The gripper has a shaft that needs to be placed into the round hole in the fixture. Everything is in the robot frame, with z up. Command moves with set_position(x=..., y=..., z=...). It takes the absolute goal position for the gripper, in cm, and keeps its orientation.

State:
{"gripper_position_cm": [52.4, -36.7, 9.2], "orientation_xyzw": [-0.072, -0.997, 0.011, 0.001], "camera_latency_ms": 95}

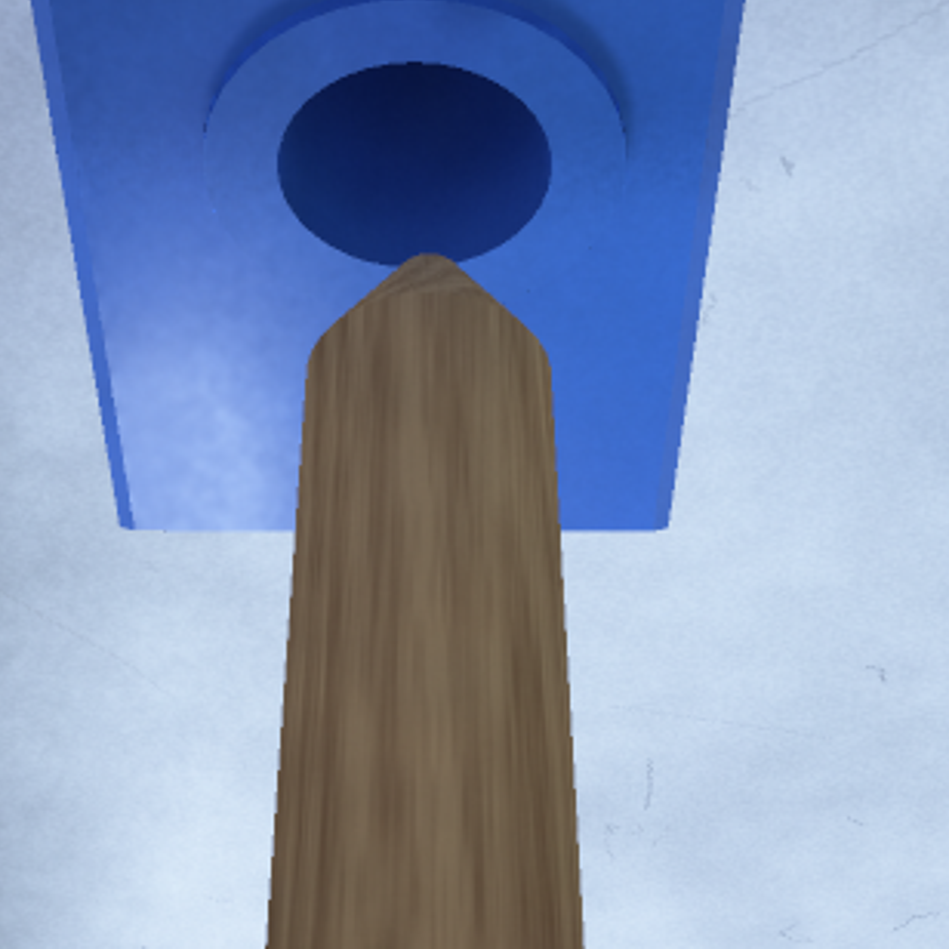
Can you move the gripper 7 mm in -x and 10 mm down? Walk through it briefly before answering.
Now at [52.4, -36.7, 9.2]
Move by [-0.7, 0.0, -1.0]
x: 52.4 - 0.7 = 51.7
y: -36.7 + 0.0 = -36.7
z: 9.2 - 1.0 = 8.2
Final answer: set_position(x=51.7, y=-36.7, z=8.2)
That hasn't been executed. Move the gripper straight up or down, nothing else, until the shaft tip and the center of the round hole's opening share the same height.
set_position(x=52.4, y=-36.7, z=8.1)
